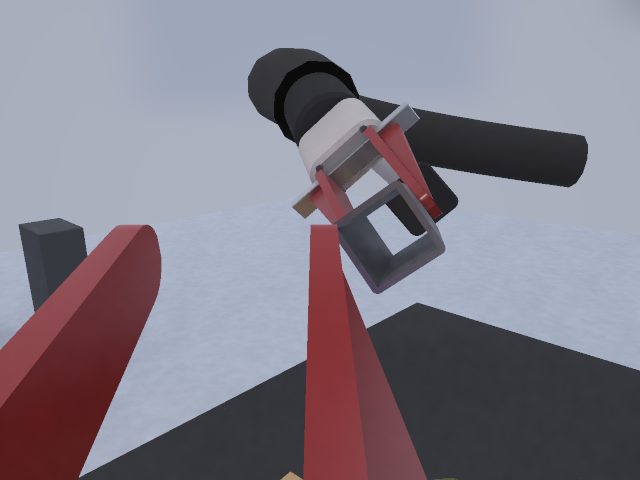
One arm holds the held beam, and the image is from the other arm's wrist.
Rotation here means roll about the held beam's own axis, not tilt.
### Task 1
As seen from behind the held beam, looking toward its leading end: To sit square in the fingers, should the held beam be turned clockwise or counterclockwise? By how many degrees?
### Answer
clockwise, 5°
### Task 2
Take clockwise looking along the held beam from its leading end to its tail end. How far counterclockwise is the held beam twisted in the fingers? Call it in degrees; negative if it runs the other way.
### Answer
-5
